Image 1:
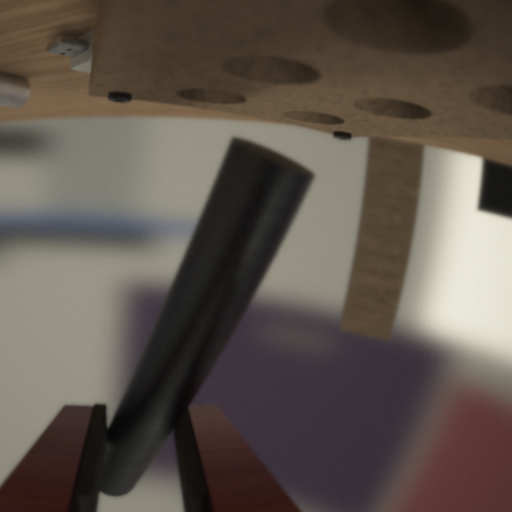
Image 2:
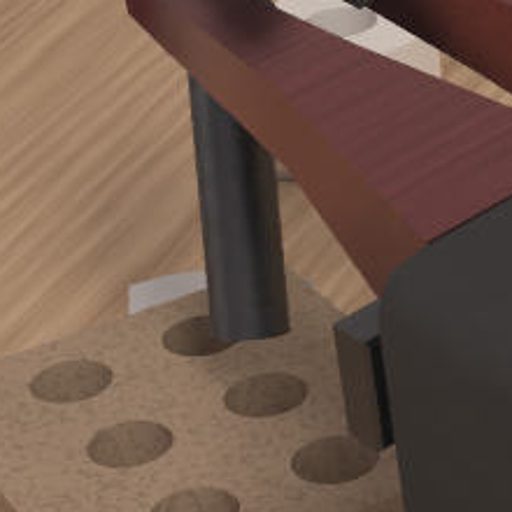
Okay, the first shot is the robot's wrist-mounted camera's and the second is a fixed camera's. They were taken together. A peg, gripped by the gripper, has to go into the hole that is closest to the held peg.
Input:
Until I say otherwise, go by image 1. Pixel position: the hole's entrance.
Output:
x=271, y=71
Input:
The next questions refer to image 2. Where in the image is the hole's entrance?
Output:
x=266, y=394
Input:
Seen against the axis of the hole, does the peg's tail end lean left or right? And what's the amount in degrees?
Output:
Right, 2.7°
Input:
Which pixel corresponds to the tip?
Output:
x=251, y=334
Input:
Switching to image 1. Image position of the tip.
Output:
x=274, y=155
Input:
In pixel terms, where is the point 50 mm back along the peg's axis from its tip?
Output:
x=144, y=419
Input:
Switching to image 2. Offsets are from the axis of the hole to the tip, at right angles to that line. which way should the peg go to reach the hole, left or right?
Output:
right
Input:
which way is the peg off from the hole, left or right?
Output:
left
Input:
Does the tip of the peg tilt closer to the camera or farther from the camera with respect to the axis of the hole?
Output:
Closer
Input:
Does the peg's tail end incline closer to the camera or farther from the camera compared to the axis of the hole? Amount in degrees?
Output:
Farther, 20.5°
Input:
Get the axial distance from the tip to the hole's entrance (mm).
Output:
10.3 mm
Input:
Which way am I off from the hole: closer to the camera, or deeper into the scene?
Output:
Closer to the camera.
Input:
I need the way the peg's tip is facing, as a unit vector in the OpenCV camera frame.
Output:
[0.08, 0.99, 0.11]
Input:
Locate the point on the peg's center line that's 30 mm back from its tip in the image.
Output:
x=231, y=118
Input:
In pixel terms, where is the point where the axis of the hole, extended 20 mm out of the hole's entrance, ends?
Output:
x=248, y=269
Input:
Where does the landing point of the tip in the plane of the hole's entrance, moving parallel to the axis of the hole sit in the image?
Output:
x=259, y=398
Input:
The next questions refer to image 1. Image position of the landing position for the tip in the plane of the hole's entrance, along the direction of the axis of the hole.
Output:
x=279, y=73
